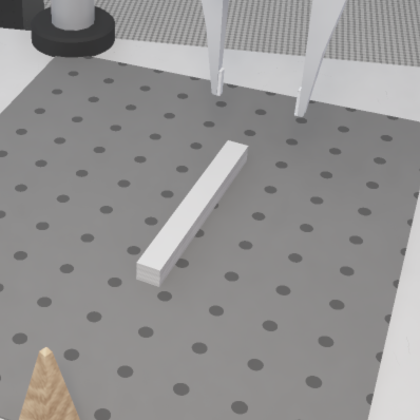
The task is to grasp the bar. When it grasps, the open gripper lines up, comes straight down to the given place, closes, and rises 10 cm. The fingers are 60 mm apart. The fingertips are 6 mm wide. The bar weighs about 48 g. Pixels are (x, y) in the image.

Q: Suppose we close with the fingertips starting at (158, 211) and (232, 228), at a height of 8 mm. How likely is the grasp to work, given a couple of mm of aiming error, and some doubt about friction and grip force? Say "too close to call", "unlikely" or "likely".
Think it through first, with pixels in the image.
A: Way in: clear.
The fingers overlap it by 8 mm from their tips.
Width at the pads: 18 mm
Once gripped, the pads press on it about 5° from head-on.
Weight: about 48 g
Center of mass: (196, 207), 16 mm horizontally from the middle of where it's gripped
The pads can hold that.
Answer: likely
